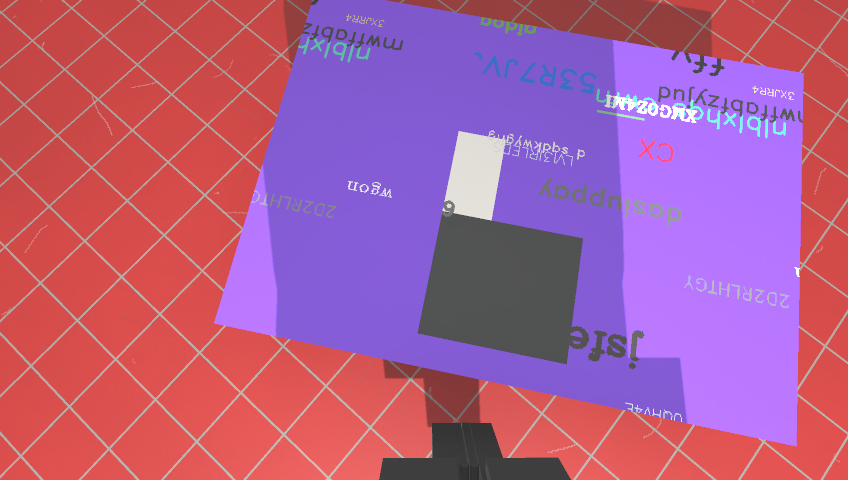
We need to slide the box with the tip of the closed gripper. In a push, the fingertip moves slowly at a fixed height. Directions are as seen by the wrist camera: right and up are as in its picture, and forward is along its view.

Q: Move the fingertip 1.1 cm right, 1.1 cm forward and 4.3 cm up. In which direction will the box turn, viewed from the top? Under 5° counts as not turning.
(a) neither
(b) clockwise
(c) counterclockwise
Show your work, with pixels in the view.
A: The push goes from (461, 460) to (494, 297).
In the view, it goes mostly up.
The center of mass is at (513, 214).
The push's line passes through the center of mass.
Pushing up, through the center of mass, slides it with almost no turn.
Answer: a

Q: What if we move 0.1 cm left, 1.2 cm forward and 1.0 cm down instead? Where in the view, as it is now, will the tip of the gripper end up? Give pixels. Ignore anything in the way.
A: (455, 475)
